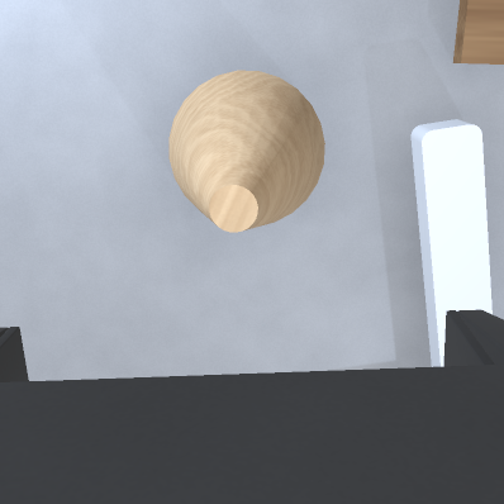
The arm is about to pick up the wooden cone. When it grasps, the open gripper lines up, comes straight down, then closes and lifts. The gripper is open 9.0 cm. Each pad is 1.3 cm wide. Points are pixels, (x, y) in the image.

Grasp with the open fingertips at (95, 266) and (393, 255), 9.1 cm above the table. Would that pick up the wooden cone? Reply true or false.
false
